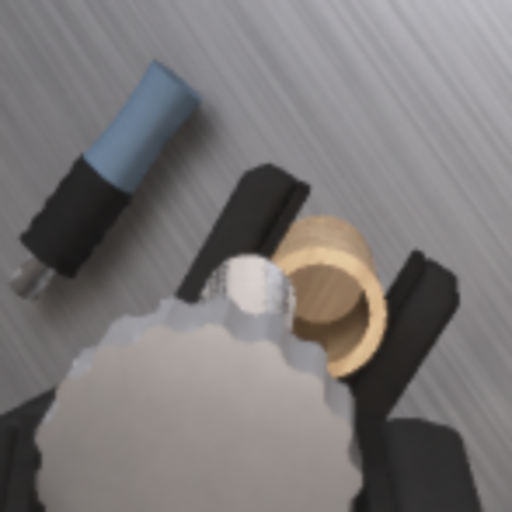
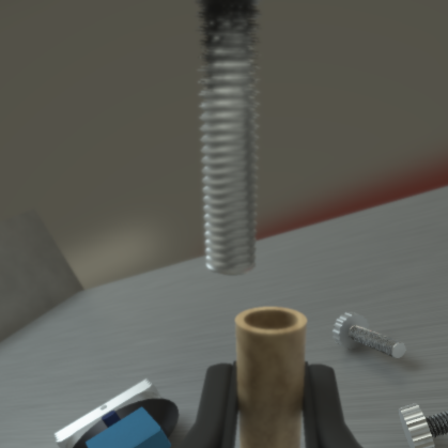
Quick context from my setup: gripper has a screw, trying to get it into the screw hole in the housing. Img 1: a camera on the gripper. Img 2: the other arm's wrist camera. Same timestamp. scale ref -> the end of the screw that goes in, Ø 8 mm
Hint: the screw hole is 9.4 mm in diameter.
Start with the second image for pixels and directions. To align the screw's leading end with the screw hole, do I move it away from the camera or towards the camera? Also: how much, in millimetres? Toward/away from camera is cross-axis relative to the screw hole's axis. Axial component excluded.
0.4 mm away
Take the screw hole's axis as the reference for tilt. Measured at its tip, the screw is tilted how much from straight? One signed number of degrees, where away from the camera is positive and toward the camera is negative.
+6.4°
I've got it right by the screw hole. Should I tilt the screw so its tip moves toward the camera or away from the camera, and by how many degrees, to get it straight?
Tip toward the camera, 6.4°
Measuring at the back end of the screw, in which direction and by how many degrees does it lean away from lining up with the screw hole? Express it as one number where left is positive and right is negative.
-1.9°
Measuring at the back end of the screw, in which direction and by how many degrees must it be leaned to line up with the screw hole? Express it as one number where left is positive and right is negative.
+1.9°
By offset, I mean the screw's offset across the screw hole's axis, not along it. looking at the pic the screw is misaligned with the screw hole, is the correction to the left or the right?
to the right
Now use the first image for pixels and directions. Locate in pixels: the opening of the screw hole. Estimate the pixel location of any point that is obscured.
[319, 314]
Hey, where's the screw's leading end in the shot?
[249, 299]
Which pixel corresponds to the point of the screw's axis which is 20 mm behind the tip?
[229, 368]
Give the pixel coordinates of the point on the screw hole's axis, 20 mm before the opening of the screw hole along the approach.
[318, 352]
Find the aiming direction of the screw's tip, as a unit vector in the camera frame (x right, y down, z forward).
[0.05, -0.37, 0.93]
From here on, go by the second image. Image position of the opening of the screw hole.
[271, 319]
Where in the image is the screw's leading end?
[230, 266]
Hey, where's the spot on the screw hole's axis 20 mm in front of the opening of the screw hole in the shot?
[272, 192]
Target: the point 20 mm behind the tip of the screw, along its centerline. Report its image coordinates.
[229, 120]
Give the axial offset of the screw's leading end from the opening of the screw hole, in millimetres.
9.2
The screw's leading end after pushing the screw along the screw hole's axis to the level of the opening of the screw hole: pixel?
[233, 320]
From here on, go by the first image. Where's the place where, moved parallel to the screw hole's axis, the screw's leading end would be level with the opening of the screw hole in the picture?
[254, 285]
